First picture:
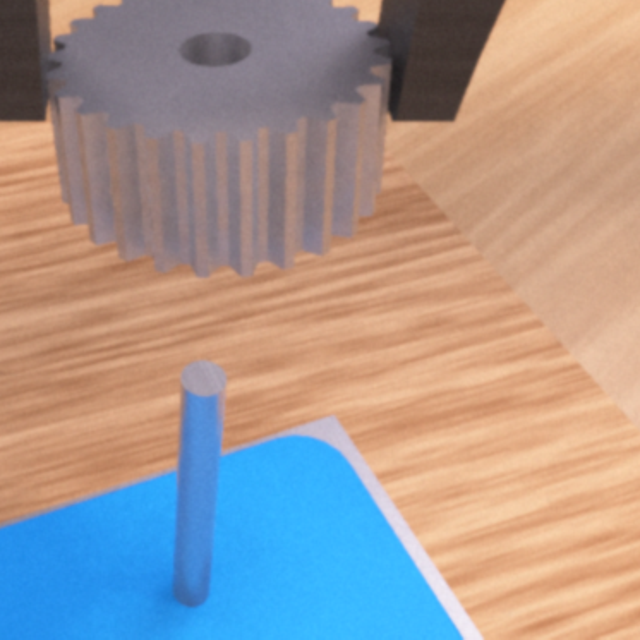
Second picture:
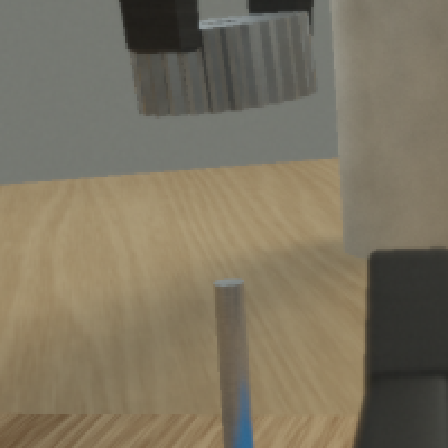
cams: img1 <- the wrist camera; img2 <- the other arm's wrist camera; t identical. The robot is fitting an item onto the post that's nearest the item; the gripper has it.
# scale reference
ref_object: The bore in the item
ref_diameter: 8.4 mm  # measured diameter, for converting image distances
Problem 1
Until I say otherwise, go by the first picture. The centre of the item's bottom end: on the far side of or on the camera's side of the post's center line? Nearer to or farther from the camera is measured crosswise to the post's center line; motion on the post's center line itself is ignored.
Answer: Camera's side
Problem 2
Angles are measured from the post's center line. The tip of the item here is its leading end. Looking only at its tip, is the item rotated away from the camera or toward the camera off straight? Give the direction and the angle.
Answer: Toward the camera, 2°
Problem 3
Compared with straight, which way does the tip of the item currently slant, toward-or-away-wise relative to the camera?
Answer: Toward the camera
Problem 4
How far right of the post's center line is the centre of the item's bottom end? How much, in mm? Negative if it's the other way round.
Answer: 0
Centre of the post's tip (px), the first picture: (203, 378)
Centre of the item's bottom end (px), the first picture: (218, 172)
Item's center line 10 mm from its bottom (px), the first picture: (216, 104)
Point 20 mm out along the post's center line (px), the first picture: (209, 282)
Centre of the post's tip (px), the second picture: (228, 282)
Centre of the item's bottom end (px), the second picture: (229, 100)
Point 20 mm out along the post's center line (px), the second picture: (223, 196)
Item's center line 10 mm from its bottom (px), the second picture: (223, 56)
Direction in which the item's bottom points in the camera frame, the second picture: [0.11, 0.98, 0.17]
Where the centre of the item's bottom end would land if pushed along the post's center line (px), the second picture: (240, 283)
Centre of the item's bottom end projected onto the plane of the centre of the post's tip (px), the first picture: (204, 394)
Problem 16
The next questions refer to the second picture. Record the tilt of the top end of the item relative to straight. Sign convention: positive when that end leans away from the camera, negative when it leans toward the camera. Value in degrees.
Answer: -2°
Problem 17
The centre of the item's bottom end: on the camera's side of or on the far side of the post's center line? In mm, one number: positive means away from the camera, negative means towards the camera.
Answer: -2
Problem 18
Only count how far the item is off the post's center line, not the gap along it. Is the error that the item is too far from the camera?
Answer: No
